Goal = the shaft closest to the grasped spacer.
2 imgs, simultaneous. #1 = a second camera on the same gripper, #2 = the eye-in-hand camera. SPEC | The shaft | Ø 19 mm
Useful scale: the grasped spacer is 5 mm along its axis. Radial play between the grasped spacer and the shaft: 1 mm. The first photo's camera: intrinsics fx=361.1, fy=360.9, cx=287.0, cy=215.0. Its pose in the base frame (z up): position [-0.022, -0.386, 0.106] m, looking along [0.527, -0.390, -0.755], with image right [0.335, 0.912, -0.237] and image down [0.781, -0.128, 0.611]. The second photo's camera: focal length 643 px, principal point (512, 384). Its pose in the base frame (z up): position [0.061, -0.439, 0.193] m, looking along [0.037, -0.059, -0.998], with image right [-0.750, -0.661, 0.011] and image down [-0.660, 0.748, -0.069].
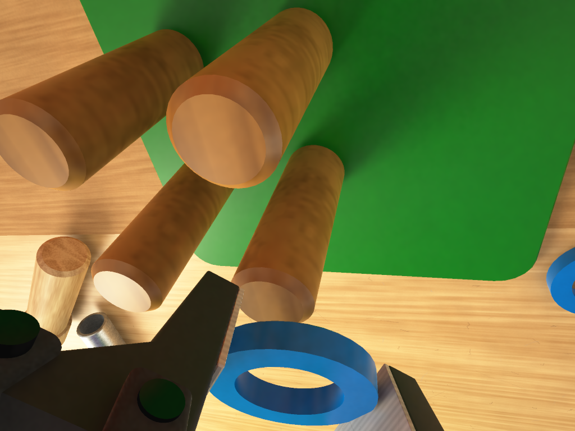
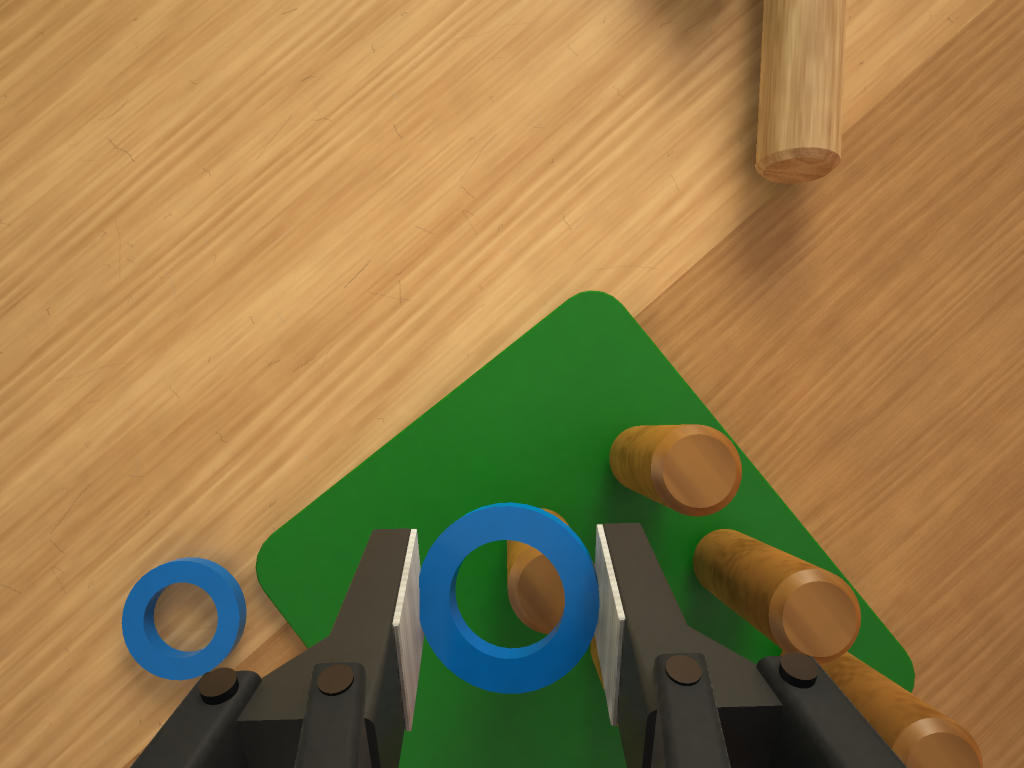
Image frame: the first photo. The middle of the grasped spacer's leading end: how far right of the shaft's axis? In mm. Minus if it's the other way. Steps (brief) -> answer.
Leading end at (291, 365), shaft at (269, 305)
Gap along the axis ≈ 8.8 mm
Pushed straight on, it lands at (300, 328)
Its miss has a component of 37.0 px right
Scale that way ≈ 4.63 px/mm
Offset = 37.0 / 4.63 = 8.0 mm
Answer: +8.0
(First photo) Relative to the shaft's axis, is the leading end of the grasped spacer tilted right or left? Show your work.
Leading end at (291, 365)
10 mm back along its center line: (285, 419)
If it were straight, that would be at (279, 416)
The difference has a component of 7.1 px right
At about 5.58 px/mm, that's 7.1 / 5.58 = 1.3 mm
Its rear end leans asin(1.3 / 10) = 7° that way, so its leading end points left
Answer: left
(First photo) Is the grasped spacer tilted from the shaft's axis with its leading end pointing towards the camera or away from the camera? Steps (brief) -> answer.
Leading end at (291, 365)
10 mm back along its center line: (285, 419)
If it were straight, that would be at (279, 416)
The difference has a component of 0.7 px away from the camera
At about 2.25 px/mm, that's 0.7 / 2.25 = 0.3 mm
Its rear end leans asin(0.3 / 10) = 2° that way, so its leading end points towards the camera
Answer: towards
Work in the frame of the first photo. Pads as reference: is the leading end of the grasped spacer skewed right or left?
left
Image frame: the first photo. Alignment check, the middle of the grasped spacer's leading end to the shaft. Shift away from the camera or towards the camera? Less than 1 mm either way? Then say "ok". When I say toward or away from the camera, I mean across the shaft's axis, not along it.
towards
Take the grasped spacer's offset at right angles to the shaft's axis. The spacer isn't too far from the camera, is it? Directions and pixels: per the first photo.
Yes, it is.
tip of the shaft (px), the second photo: (554, 589)
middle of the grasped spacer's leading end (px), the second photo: (510, 591)
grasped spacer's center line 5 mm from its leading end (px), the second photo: (506, 598)
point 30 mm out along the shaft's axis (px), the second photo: (569, 638)
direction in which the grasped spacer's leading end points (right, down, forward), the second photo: [0.12, 0.06, 0.99]
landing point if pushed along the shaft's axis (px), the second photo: (509, 580)
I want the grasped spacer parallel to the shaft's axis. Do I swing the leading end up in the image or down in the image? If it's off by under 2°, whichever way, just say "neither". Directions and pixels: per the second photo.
neither
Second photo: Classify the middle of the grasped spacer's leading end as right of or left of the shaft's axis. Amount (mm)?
9.1 mm left
